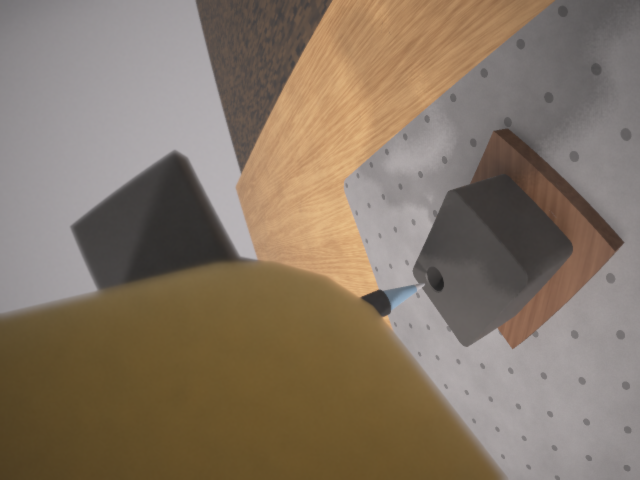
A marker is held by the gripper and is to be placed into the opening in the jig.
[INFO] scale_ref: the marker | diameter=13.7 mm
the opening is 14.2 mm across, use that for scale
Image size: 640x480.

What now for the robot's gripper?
It's lined up and straight, so push it straight in.
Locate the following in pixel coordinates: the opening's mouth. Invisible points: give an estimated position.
[434, 279]
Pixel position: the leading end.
[424, 284]
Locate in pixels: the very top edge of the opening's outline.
[429, 267]
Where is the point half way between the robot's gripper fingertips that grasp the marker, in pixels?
[319, 326]
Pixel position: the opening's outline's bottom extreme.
[439, 291]
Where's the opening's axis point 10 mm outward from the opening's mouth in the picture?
[420, 285]
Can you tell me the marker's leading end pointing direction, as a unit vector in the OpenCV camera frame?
[0.90, -0.29, 0.33]
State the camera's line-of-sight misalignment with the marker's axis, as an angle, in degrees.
58
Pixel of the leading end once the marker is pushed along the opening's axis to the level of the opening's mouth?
[434, 279]
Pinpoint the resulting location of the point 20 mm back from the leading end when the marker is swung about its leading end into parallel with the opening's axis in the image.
[393, 297]
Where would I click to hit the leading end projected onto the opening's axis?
[424, 284]
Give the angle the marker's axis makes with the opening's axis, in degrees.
0
